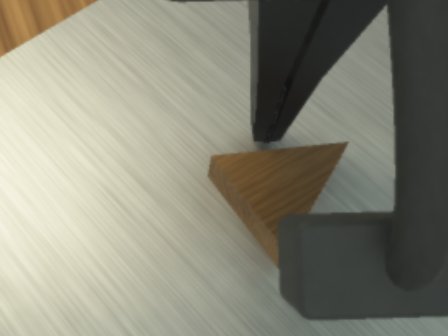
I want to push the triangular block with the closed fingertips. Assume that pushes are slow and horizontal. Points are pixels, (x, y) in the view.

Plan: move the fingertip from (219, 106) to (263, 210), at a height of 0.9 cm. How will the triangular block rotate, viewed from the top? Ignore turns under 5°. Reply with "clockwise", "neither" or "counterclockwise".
counterclockwise
